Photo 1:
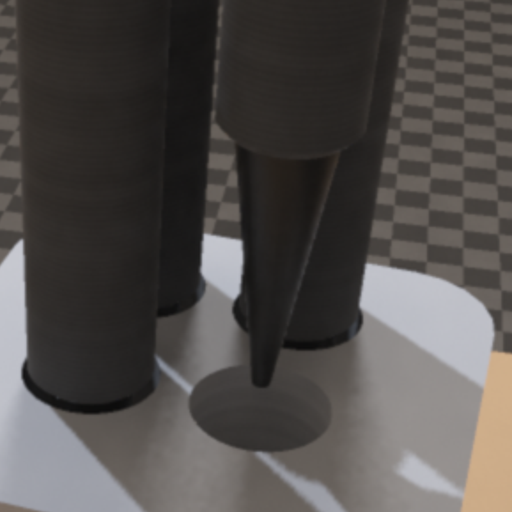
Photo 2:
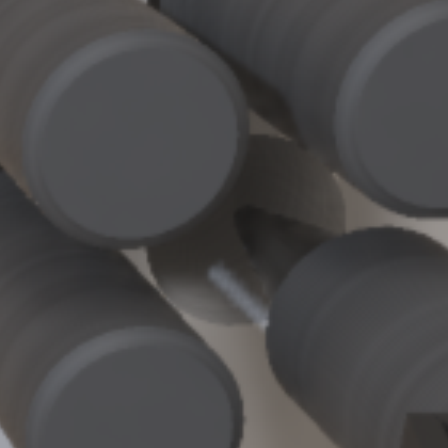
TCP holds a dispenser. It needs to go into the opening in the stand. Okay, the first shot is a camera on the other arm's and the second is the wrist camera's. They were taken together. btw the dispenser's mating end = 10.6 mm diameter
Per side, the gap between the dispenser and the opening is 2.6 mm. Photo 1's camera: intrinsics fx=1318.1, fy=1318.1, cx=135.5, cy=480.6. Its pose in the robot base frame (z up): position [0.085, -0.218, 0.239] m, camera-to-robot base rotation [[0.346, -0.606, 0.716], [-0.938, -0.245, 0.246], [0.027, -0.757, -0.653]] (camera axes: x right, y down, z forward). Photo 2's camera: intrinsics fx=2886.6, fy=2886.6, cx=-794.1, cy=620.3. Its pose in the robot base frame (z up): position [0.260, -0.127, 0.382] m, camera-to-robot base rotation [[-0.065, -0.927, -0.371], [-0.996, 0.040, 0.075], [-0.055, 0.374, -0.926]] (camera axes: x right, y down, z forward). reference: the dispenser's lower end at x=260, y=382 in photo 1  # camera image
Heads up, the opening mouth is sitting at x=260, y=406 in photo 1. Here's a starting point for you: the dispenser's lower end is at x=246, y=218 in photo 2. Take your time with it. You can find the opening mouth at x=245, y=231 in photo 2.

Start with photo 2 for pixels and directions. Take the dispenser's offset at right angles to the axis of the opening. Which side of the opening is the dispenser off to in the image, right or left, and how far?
Left, 1 mm
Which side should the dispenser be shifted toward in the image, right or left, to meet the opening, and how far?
Right, 1 mm
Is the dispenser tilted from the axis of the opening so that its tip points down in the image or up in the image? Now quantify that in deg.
0°
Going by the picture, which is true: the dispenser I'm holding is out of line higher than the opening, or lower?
higher
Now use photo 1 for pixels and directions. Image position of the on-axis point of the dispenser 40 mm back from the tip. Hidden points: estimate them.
x=301, y=21
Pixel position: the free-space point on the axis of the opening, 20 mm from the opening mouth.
x=278, y=246
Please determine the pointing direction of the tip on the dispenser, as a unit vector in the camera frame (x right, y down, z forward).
[-0.03, 0.76, 0.65]
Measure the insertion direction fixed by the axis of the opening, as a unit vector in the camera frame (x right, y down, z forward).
[-0.03, 0.76, 0.65]
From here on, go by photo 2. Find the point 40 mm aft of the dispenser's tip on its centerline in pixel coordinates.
x=415, y=365
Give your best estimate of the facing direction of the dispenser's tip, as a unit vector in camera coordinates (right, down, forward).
[0.05, -0.37, 0.93]
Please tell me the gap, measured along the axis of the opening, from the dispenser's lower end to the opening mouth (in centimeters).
0.2 cm
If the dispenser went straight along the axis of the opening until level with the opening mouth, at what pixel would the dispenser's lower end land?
x=239, y=211
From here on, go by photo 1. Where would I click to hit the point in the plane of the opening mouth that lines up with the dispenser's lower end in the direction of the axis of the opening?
x=259, y=397
